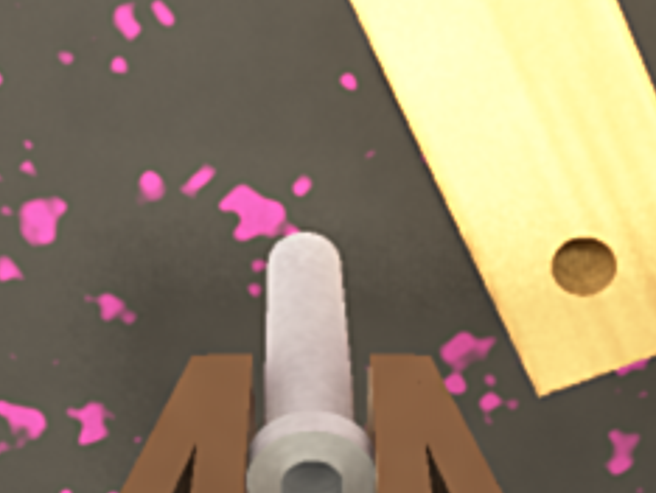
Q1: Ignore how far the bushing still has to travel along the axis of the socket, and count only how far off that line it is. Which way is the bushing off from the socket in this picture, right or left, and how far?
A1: Left, 25.3 mm

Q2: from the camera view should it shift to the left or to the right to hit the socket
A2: to the right

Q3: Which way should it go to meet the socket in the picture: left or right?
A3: Right

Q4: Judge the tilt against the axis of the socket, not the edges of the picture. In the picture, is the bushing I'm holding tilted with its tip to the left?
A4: Yes

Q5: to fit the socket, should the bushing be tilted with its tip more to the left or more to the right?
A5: right

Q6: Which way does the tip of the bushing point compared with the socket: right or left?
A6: Left

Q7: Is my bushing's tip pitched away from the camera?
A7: No.

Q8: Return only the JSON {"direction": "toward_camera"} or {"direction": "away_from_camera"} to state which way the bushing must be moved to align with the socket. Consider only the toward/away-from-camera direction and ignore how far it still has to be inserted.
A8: {"direction": "away_from_camera"}

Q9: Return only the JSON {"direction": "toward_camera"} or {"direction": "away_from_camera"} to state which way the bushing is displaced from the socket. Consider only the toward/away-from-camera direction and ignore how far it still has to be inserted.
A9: {"direction": "toward_camera"}
